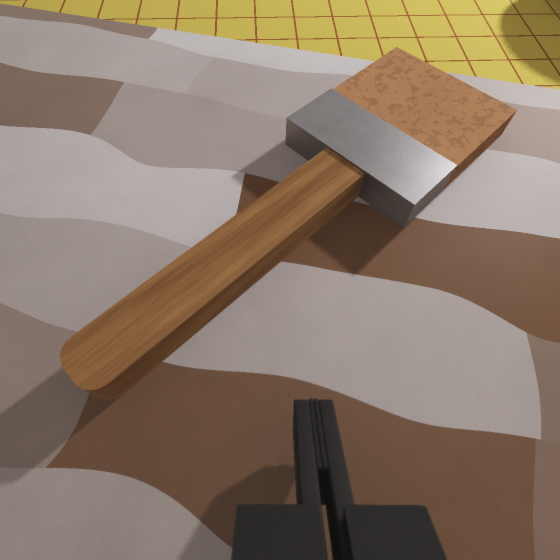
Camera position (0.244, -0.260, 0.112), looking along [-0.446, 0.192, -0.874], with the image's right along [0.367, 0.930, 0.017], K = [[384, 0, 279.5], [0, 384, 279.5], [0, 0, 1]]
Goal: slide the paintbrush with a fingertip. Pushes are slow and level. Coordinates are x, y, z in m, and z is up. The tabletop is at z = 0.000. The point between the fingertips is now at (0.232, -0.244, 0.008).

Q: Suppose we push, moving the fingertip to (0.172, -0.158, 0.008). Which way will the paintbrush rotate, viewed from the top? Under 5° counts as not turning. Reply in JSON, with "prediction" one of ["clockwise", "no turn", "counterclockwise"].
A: {"prediction": "no turn"}
